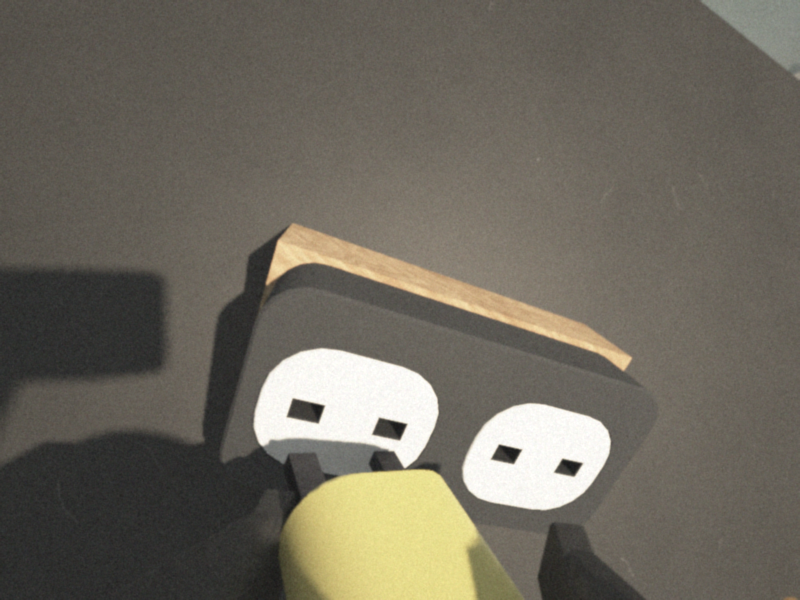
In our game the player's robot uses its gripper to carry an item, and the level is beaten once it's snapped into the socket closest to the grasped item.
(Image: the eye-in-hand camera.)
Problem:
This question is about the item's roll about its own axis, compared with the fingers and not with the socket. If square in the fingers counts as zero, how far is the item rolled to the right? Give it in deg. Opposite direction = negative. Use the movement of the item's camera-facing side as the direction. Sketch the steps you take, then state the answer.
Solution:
Across its tip, its midline runs from [285, 458] to [390, 455]
Square in the fingers, that would run from [282, 478] to [395, 438]
So it's rolled about 23° to the right
Final answer: 23

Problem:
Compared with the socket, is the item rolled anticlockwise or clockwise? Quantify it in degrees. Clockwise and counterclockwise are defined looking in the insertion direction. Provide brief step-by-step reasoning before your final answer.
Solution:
Across its tip, its midline runs from [285, 458] to [390, 455]
Matched to the socket, that would run from [284, 461] to [391, 453]
So it's rolled about 3° clockwise
Final answer: 3° clockwise

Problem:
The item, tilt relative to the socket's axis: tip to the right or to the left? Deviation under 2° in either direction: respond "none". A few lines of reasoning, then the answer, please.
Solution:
Tip at [342, 456]
30 mm back along its center line: [395, 576]
If it were straight, that would be at [340, 583]
The difference has a component of 55.9 px to the right
At about 5.74 px/mm, that's 55.9 / 5.74 = 9.7 mm
Its rear end leans asin(9.7 / 30) = 19° that way, so its tip points to the left
Final answer: left

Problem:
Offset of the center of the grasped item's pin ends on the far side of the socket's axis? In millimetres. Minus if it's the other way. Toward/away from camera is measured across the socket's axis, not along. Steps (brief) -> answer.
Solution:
Tip at [342, 456], socket at [349, 420]
Gap along the axis ≈ 6.1 mm
Pushed straight in, it lands at [342, 439]
Its miss has a component of 18.9 px further from the camera
Scale that way ≈ 3.2 px/mm
Offset = 18.9 / 3.2 = 5.9 mm
Final answer: 5.9

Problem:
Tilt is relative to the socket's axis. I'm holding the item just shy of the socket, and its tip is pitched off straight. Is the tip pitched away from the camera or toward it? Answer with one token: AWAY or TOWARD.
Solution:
TOWARD

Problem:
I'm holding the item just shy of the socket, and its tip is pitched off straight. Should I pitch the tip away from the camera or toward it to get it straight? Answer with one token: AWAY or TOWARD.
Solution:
AWAY

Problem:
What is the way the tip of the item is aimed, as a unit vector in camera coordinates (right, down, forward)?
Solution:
[-0.46, -0.42, 0.78]
